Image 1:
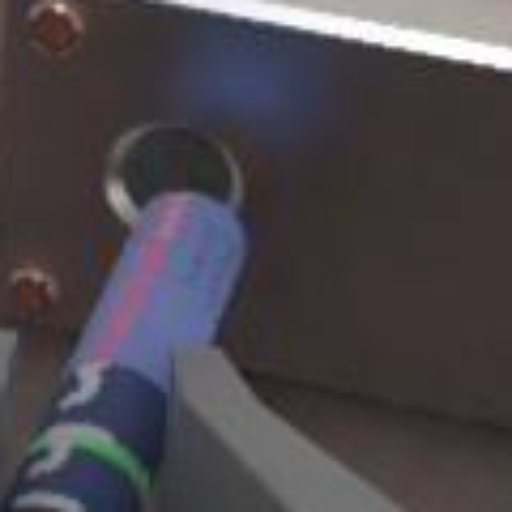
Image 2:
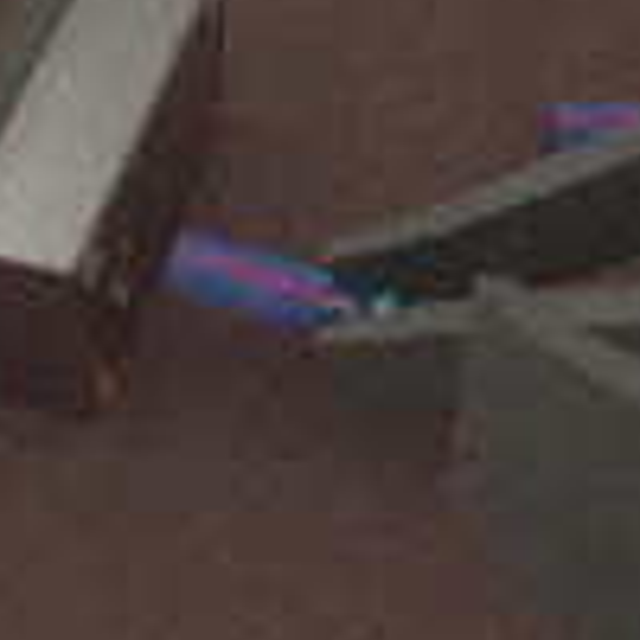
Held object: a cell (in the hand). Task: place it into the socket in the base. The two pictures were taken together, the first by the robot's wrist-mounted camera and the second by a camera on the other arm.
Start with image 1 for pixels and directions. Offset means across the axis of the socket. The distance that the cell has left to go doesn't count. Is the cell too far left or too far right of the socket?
right
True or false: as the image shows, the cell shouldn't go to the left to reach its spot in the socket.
False
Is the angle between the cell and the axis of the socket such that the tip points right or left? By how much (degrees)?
Right, 1.2°
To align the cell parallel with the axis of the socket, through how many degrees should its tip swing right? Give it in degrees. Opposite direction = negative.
-1.2
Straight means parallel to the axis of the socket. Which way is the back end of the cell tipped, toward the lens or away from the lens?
Away from the lens
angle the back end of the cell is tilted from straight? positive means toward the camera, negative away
-5.2°
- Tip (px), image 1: x=191, y=235
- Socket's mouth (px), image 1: x=173, y=184
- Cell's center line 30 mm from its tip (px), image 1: x=101, y=442
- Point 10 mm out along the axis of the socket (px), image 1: x=150, y=236
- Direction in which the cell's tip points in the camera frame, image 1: [0.29, -0.61, 0.74]
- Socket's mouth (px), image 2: x=125, y=266
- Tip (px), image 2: x=175, y=262
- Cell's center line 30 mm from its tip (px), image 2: x=349, y=315
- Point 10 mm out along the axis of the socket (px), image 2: x=183, y=279
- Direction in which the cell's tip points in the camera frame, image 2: [-0.93, -0.29, 0.22]
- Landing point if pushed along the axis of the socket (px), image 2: x=133, y=252
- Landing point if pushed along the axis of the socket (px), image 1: x=207, y=196
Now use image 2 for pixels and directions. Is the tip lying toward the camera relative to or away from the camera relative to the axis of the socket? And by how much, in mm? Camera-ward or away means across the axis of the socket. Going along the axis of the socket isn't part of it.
Away, 2.5 mm
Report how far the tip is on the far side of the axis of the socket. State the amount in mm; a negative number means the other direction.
2.5
